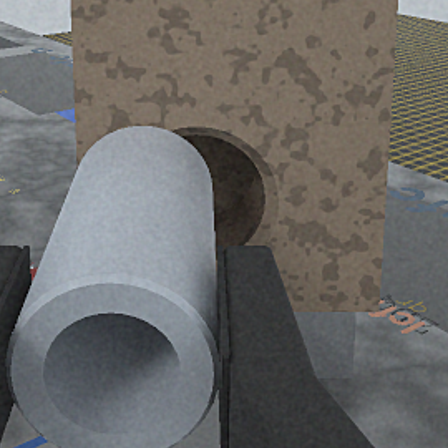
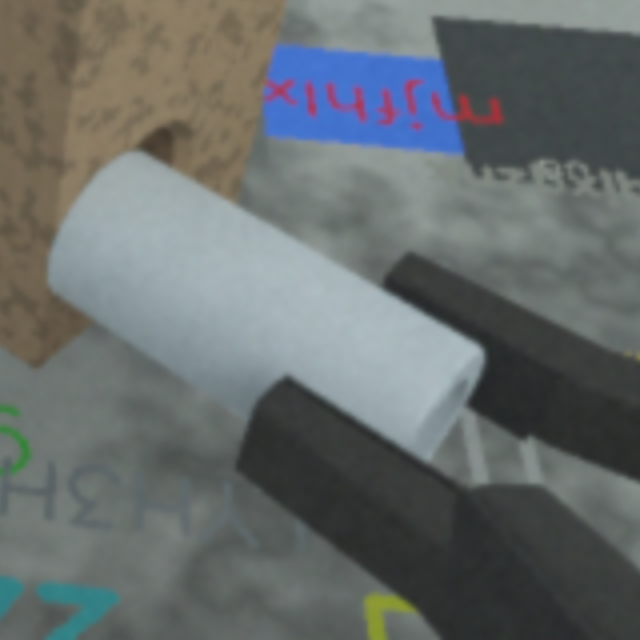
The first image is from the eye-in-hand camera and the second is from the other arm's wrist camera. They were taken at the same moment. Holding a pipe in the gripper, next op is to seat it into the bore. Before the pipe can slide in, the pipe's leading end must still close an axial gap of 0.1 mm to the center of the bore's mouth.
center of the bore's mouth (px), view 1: (196, 205)
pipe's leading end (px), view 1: (143, 191)
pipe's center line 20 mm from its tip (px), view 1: (133, 247)
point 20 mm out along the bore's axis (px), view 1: (196, 262)
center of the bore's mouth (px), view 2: (136, 205)
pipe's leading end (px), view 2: (101, 224)
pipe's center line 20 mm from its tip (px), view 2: (225, 301)
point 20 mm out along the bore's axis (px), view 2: (258, 279)
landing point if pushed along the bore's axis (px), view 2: (100, 223)
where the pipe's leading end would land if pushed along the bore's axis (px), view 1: (143, 191)
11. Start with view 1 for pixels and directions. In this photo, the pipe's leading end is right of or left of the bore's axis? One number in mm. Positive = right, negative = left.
-8.7
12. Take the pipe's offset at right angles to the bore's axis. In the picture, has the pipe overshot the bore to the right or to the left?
It has overshot to the left.
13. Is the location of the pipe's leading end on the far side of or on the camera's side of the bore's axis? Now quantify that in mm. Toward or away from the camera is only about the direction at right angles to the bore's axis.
1.6 mm to the camera's side
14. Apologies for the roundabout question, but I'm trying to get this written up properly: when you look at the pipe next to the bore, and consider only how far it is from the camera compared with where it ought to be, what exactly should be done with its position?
Move it farther from the camera
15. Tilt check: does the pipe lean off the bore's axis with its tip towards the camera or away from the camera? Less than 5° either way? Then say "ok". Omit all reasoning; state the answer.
ok
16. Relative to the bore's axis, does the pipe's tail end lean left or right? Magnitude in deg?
0°
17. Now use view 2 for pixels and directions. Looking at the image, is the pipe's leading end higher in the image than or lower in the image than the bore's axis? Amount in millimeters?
4.7 mm lower
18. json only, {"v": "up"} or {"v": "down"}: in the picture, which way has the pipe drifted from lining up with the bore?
{"v": "down"}
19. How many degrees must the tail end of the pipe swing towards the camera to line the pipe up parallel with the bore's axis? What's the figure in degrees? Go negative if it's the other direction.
0
